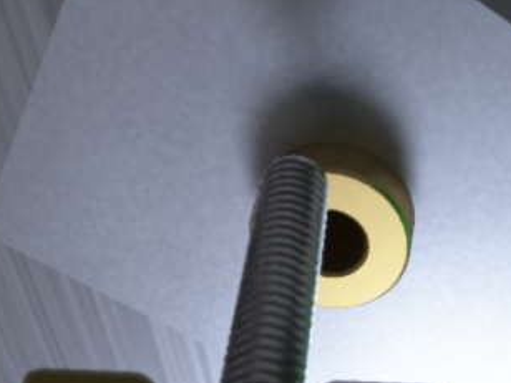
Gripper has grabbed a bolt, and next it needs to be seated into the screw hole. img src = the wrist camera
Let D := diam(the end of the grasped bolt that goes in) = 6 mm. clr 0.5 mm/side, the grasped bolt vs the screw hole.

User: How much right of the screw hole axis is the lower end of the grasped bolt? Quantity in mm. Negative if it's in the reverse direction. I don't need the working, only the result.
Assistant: -4.2
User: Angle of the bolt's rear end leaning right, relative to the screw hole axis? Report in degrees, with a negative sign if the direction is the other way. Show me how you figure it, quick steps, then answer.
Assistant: Tip at [295, 184]
20 mm back along its center line: [272, 326]
If it were straight, that would be at [256, 326]
The difference has a component of 15.7 px right
At about 13.81 px/mm, that's 15.7 / 13.81 = 1.1 mm
Its rear end leans asin(1.1 / 20) = 3° that way, so its tip points left
Answer: +3
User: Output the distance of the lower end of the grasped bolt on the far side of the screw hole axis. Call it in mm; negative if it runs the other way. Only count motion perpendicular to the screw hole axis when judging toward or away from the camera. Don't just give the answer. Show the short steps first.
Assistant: Tip at [295, 184], screw hole at [329, 244]
Gap along the axis ≈ 3.6 mm
Pushed straight in, it lands at [301, 163]
Its miss has a component of 69.8 px closer to the camera
Scale that way ≈ 9.49 px/mm
Offset = 69.8 / 9.49 = 7.4 mm
Answer: -7.4
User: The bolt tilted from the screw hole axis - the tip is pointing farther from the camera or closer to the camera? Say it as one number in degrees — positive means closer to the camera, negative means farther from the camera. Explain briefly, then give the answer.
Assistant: If it were straight, the bolt would be seen about 32° from end-on
It's seen about 31° from end-on
Its rear end leans 32 - 31 = 1° closer to the camera, so its tip points farther from the camera
Answer: -1
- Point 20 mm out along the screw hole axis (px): [299, 381]
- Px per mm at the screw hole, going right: 10.6
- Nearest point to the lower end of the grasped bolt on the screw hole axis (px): [324, 266]
